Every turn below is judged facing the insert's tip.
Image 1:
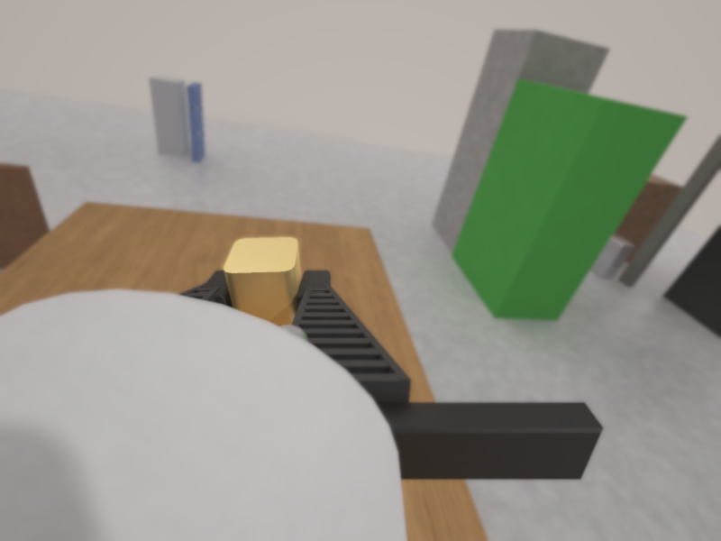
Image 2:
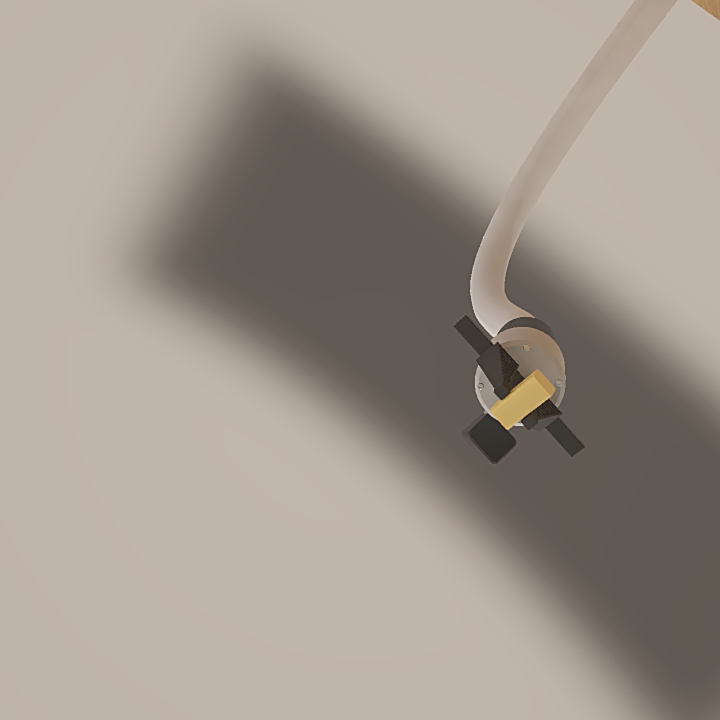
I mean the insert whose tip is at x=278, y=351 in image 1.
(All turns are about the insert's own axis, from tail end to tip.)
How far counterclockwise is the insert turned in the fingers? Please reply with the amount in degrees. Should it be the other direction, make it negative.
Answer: -5
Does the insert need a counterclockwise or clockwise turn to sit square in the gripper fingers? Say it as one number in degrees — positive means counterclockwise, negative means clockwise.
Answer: 5
